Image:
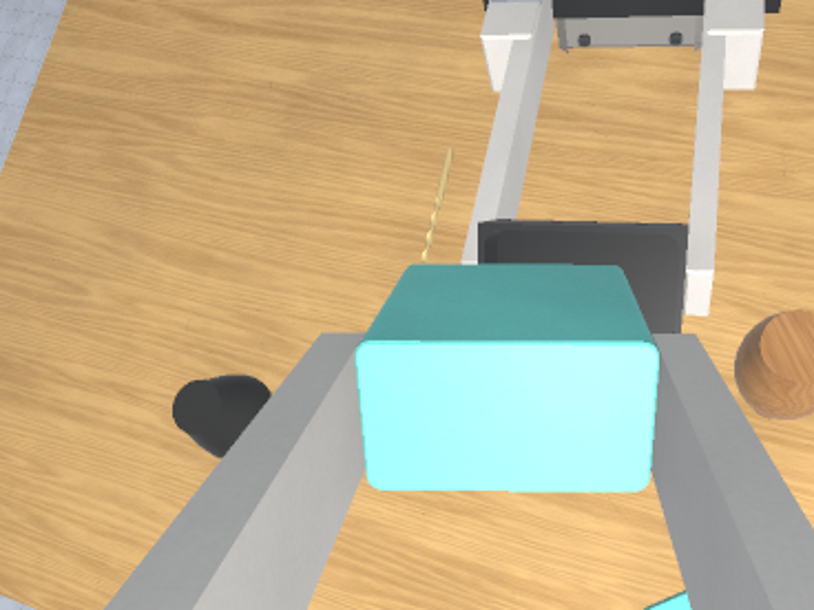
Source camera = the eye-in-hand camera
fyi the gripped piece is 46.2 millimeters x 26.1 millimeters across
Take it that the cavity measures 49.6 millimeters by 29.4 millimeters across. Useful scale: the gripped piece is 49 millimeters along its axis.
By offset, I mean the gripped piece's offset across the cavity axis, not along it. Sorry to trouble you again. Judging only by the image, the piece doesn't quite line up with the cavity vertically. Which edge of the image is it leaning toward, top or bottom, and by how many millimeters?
Bottom, 3 mm

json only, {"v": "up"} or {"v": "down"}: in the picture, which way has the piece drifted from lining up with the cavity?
{"v": "down"}

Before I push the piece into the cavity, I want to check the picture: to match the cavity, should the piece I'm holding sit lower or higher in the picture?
higher

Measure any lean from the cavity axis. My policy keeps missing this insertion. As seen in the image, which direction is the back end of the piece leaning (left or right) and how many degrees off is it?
Right, 11 degrees

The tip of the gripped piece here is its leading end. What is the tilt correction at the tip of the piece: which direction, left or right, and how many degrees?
Right, 11°

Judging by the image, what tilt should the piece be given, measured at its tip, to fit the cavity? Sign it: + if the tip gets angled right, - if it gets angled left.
11°

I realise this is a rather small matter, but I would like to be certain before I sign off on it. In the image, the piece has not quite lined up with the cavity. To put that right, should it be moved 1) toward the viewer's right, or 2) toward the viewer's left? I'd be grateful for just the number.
1

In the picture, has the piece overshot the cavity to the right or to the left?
It has overshot to the left.

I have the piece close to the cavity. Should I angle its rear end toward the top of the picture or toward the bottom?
Top
